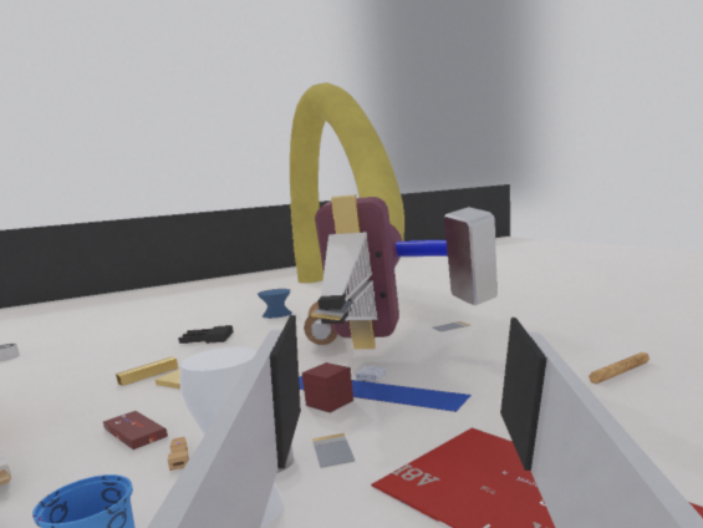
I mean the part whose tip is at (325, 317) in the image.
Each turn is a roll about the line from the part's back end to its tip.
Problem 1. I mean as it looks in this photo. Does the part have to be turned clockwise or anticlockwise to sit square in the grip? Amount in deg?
anticlockwise, 9°
